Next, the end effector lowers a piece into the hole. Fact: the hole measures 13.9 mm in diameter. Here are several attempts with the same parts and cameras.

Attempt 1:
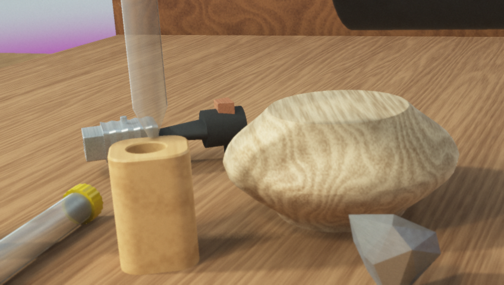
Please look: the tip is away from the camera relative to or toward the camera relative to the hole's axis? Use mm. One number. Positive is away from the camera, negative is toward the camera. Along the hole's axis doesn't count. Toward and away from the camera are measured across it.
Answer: 11

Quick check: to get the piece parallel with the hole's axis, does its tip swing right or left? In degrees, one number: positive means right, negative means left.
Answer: 0

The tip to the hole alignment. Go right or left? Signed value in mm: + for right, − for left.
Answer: -3
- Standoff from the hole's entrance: 0 mm

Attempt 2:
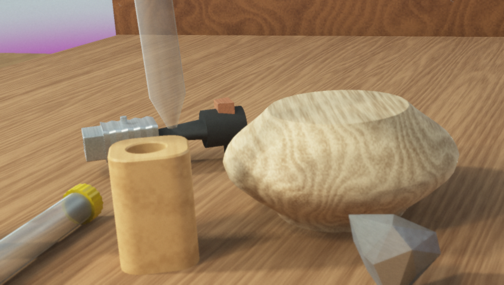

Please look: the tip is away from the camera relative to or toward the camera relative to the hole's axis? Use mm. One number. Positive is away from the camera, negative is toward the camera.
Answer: -4

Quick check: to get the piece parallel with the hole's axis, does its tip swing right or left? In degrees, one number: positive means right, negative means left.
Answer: -3

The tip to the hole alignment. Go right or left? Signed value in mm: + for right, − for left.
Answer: -10
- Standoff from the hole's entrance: 7 mm

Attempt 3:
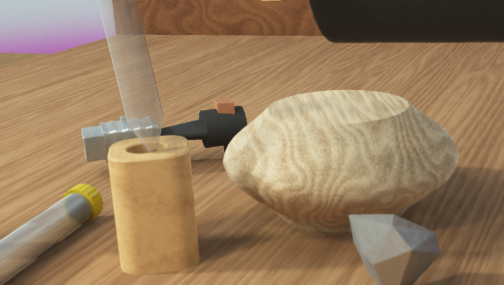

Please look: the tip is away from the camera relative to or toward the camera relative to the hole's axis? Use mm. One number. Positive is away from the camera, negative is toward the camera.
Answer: -7

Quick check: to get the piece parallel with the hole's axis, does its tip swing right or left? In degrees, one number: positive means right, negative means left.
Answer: -7

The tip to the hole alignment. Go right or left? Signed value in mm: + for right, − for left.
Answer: -2
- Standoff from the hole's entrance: 0 mm

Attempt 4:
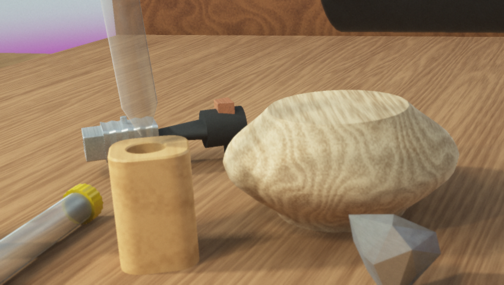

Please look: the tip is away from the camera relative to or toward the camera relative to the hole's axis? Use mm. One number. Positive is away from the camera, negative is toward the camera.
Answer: 2

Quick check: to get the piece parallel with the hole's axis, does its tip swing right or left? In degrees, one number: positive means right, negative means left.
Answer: -4

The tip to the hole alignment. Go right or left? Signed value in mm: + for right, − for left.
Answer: 0
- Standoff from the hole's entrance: 4 mm

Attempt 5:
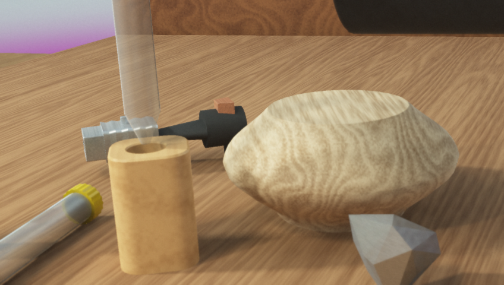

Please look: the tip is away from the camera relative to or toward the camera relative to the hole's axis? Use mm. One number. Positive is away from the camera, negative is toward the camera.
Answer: 0

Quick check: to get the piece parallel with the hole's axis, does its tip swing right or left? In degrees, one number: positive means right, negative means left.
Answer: 0

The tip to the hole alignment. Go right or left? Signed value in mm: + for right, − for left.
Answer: 0
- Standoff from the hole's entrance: 2 mm

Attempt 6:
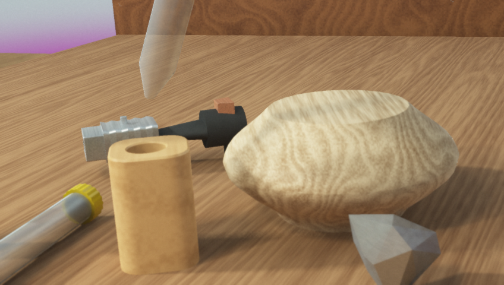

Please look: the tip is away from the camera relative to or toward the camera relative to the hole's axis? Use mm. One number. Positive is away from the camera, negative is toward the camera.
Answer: -2

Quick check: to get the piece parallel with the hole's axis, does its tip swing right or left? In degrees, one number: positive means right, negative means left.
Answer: 19

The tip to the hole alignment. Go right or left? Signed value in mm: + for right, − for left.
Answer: -3
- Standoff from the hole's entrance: 18 mm

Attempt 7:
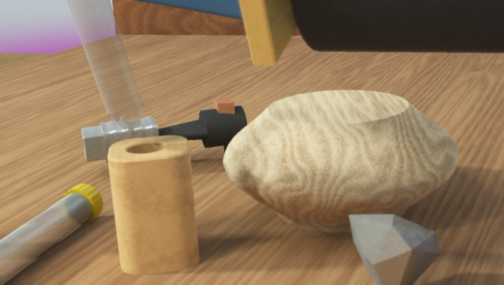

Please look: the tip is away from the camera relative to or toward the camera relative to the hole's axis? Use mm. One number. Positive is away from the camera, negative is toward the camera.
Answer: 2

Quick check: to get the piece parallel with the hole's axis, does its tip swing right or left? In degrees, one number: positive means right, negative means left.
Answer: -11

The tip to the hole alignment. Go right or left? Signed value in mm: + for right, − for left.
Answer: 4
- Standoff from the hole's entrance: 5 mm
